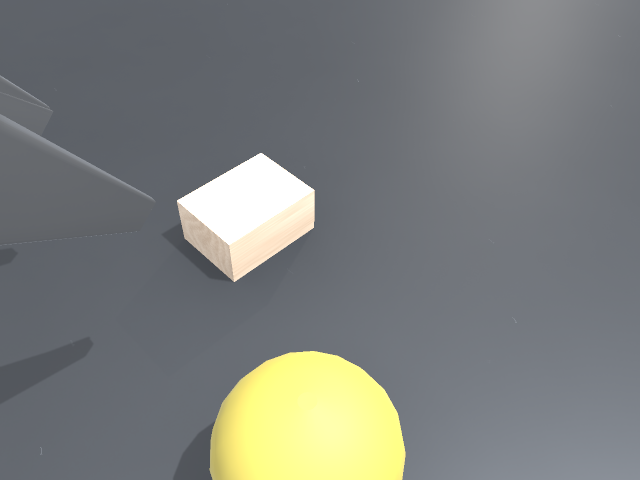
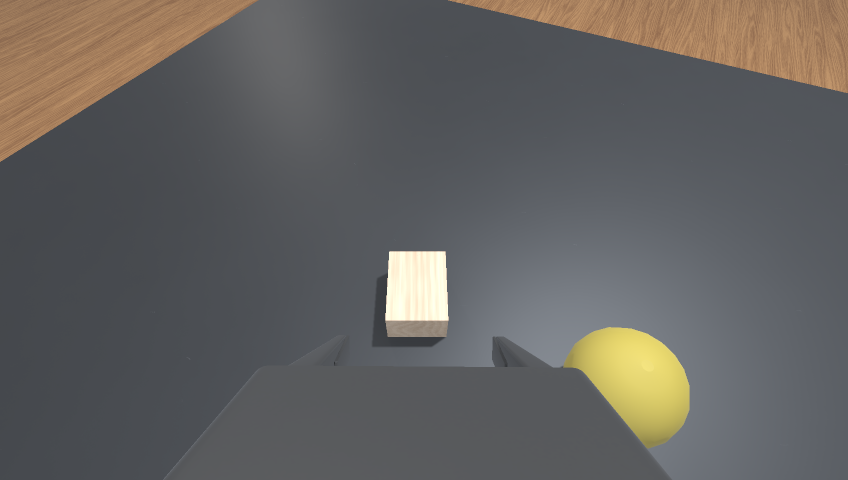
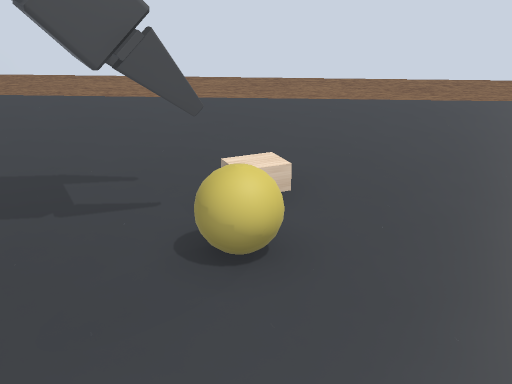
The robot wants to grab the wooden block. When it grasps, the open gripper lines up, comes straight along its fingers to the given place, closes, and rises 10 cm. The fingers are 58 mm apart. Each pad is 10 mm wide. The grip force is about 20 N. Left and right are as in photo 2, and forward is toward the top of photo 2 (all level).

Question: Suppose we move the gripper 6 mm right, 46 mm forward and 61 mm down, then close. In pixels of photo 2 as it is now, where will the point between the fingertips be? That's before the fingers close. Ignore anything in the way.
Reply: [430, 312]

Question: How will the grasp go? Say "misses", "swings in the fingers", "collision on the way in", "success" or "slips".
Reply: success

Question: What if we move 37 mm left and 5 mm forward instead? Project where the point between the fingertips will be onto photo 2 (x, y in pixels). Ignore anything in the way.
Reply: [330, 335]

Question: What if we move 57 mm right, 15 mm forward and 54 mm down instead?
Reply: [526, 358]
